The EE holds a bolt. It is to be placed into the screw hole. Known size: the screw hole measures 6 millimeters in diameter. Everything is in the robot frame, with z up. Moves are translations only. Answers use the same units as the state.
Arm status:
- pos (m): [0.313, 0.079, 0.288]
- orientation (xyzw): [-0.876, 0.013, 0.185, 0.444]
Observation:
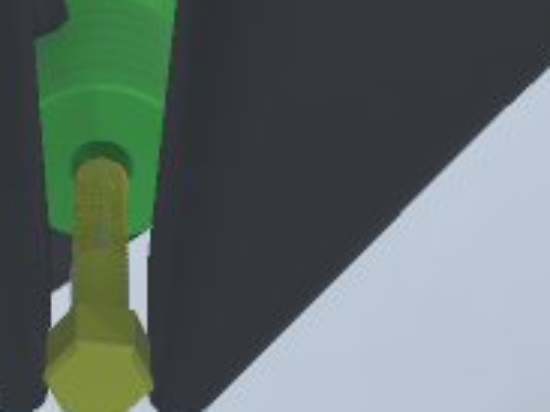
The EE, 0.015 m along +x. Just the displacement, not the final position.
[0.015, 0.000, 0.000]
